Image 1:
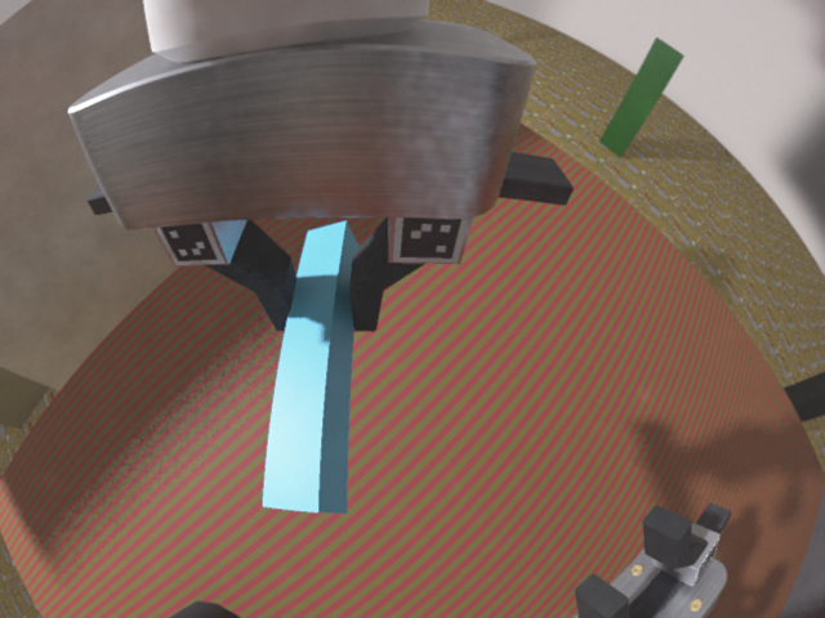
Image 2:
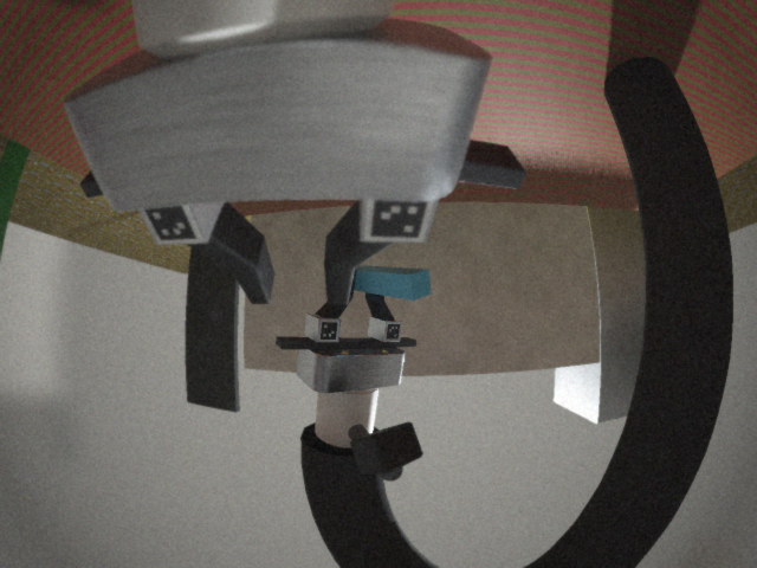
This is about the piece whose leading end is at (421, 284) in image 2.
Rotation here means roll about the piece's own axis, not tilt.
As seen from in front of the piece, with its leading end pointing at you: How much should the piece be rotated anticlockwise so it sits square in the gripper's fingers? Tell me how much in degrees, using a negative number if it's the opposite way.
-19
